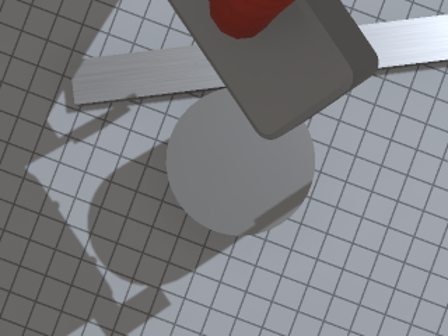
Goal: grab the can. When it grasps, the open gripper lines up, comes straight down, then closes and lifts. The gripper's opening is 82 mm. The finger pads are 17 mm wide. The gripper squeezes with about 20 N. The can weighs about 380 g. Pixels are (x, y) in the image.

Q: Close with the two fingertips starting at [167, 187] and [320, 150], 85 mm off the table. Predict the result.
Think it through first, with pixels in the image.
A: Way in: clear.
The fingers overlap it by 25 mm from their tips.
Width at the pads: 73 mm
Once gripped, the pads press on it head-on.
Weight: about 380 g
Center of mass: [242, 162], 4 mm horizontally from the middle of where it's gripped
The pads can hold that.
Answer: It's held firmly, and lifts cleanly.
